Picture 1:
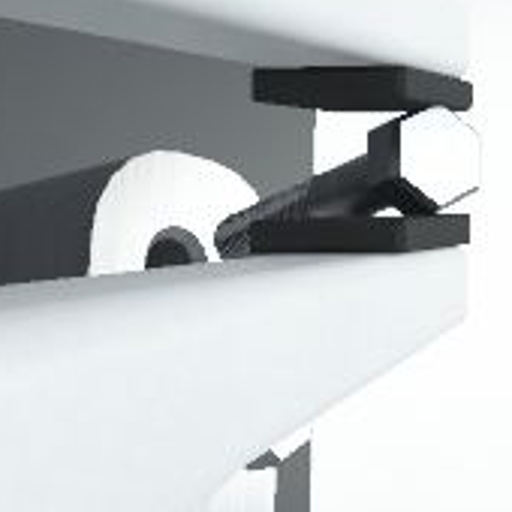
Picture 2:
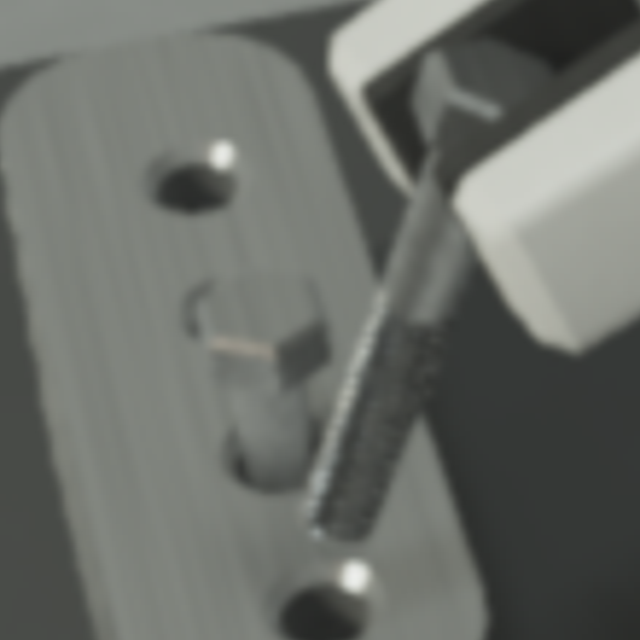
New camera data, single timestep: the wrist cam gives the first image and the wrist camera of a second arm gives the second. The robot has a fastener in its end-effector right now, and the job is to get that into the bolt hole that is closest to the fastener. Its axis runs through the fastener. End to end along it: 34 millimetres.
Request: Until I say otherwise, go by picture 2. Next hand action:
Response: Swing the fastener's back end 21° to the left and 4° nearer to the camera, pivoting on its leading end. Shift the fastener 1.2 mm to the left and 0.9 mm further from the camera. Then push it straight in.
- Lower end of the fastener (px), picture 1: [237, 240]
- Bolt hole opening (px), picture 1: [178, 268]
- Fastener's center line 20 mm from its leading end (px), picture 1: [347, 193]
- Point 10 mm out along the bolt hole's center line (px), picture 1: [261, 250]
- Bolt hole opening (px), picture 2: [324, 605]
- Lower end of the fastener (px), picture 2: [335, 521]
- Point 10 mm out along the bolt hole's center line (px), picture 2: [312, 494]
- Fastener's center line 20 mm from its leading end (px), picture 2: [430, 270]
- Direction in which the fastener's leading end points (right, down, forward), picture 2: [-0.30, 0.72, 0.62]
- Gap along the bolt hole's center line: 8.3 mm
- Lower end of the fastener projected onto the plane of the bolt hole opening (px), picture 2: [344, 613]
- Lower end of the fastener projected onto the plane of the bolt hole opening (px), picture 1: [169, 255]
